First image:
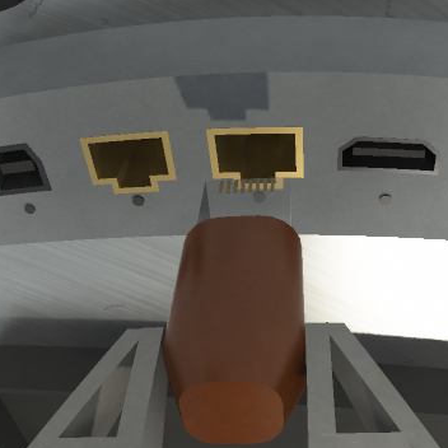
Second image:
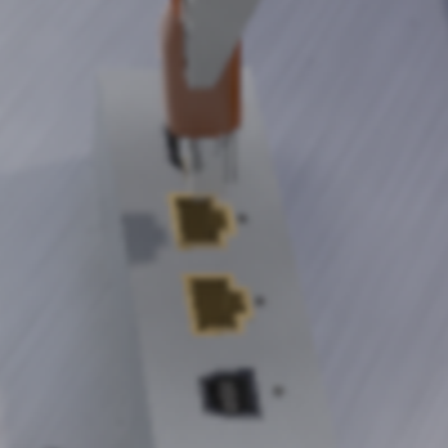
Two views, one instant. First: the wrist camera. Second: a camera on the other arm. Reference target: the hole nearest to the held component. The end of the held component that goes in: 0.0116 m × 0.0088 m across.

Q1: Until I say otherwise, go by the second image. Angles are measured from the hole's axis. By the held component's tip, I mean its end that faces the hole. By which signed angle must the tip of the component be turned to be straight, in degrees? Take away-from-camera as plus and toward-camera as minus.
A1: +2°

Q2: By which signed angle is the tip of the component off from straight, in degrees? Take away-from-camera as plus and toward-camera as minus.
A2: -2°

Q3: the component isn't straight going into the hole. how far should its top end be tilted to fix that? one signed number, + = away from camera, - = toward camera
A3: -2°

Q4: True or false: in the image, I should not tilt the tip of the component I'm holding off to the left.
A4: False

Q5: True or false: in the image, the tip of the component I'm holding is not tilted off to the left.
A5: True

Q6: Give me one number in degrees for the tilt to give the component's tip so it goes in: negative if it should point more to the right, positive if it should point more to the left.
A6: +7°
